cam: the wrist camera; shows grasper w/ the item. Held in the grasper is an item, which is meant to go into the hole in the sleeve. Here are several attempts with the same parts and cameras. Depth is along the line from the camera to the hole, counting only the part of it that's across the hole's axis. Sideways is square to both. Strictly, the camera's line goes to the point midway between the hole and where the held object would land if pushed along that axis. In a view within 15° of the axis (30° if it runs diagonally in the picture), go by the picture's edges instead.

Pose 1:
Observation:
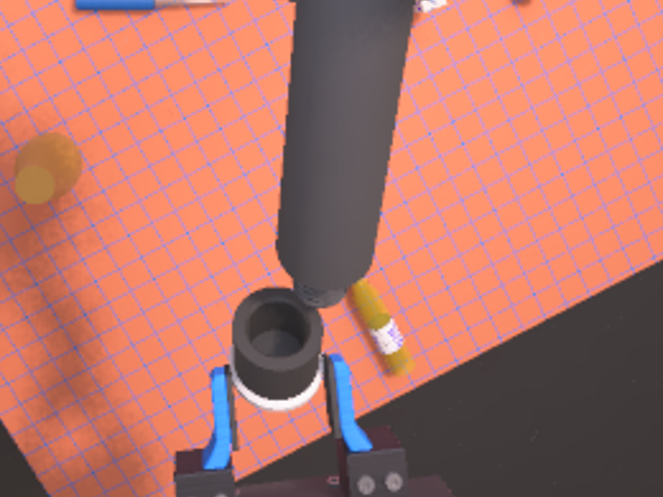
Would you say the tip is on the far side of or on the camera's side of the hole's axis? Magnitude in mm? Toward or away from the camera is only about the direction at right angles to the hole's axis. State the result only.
Far side, 9.4 mm
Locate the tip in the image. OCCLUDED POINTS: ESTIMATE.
(319, 284)

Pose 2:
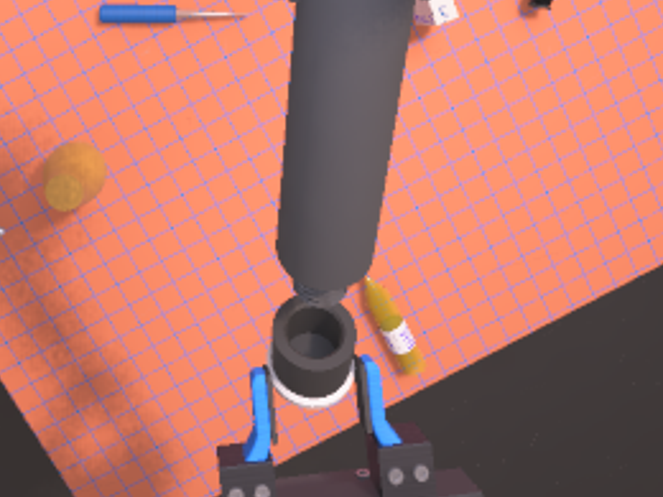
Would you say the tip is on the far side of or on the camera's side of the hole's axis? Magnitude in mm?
0.0 mm
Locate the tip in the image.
(319, 284)

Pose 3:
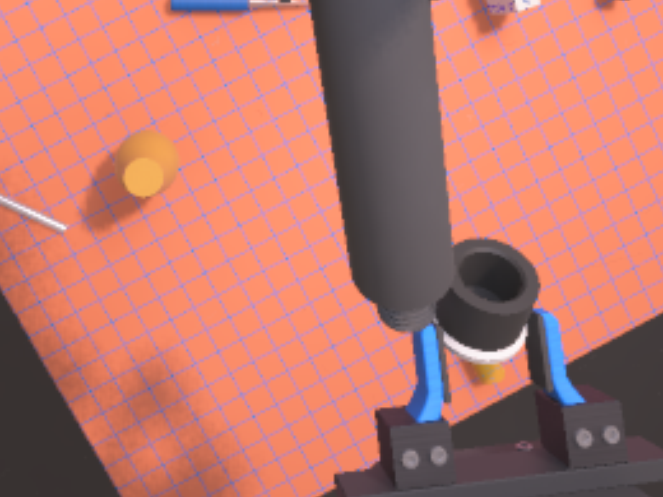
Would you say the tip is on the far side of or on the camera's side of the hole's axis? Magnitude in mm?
Camera's side, 22.5 mm
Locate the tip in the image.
(406, 308)

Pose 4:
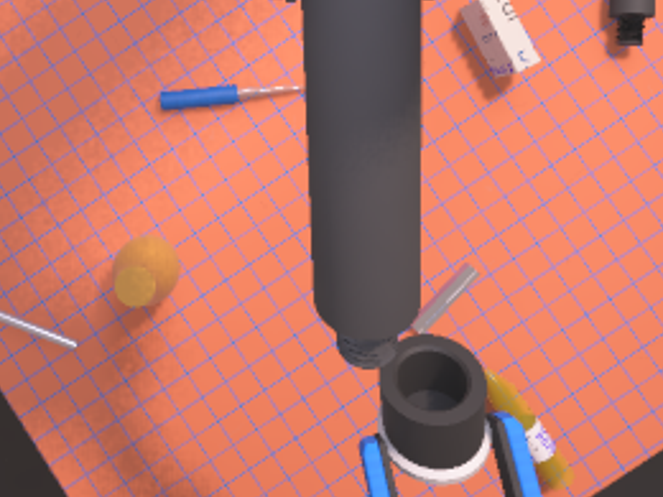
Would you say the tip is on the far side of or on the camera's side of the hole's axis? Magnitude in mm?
Far side, 6.0 mm
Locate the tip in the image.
(367, 345)

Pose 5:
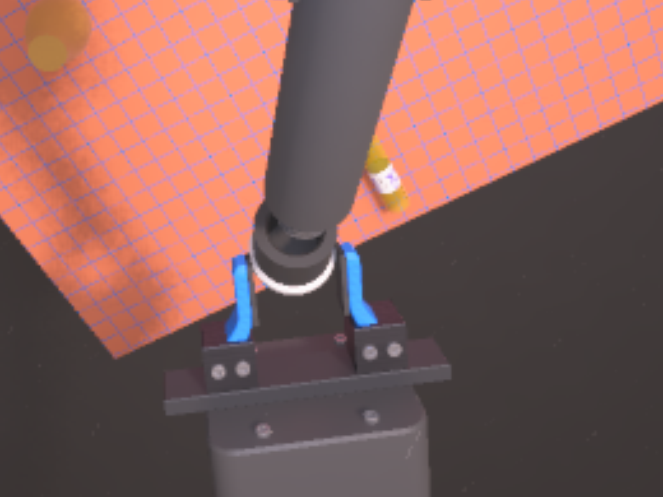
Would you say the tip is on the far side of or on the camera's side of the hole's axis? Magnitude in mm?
Far side, 2.1 mm
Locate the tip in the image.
(302, 216)

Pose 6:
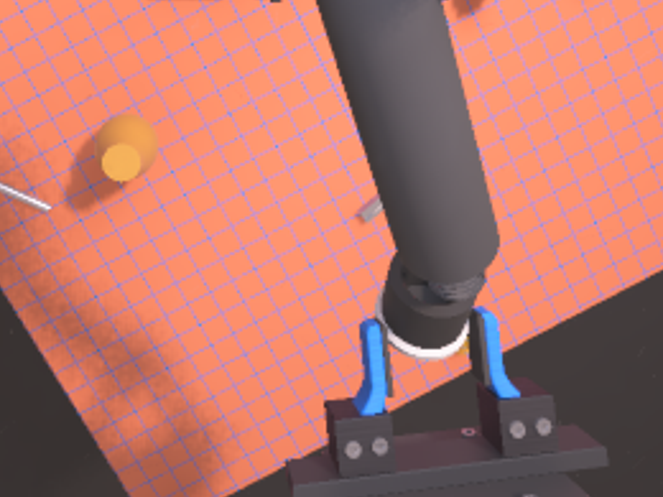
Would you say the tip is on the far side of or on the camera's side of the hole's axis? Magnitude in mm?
Camera's side, 6.7 mm
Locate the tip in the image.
(456, 276)

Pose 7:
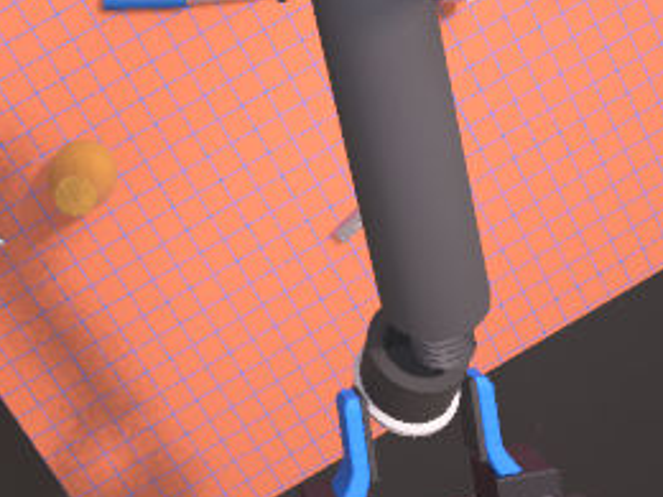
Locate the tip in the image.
(444, 345)

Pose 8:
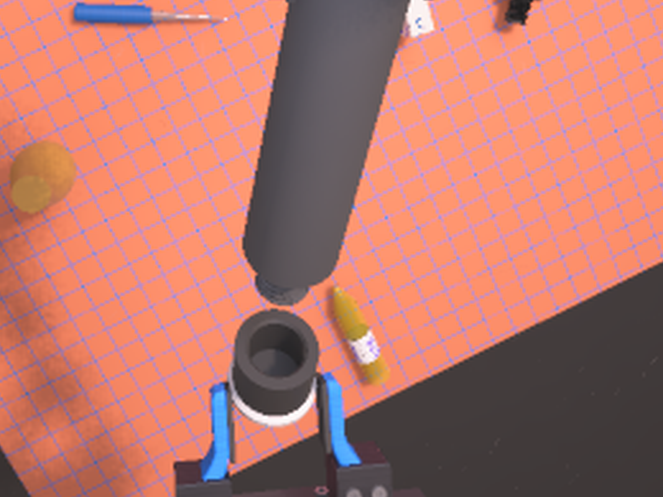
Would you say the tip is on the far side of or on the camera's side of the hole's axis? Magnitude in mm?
Far side, 5.7 mm
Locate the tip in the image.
(282, 282)
